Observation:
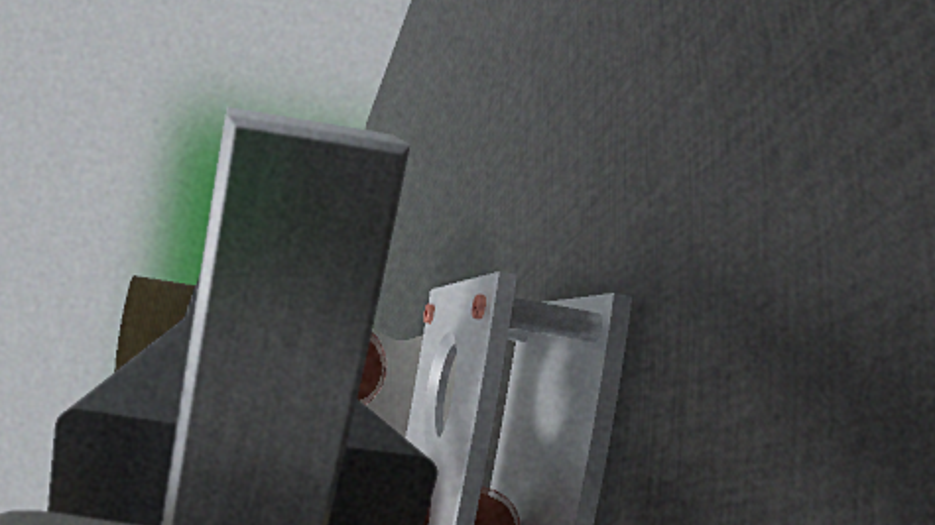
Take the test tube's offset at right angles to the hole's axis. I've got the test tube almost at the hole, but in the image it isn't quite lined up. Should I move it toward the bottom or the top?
bottom

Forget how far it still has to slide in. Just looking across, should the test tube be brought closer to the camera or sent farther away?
farther away
